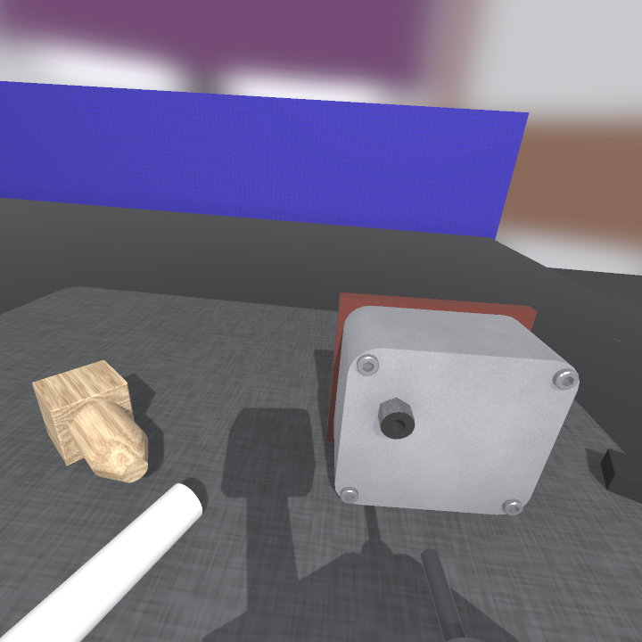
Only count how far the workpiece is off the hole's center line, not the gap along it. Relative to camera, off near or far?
Far
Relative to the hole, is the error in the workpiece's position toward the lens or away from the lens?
Away from the lens
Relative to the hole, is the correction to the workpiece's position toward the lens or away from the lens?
Toward the lens
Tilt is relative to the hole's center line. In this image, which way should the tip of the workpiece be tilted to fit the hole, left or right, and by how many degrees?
Right, 3 degrees
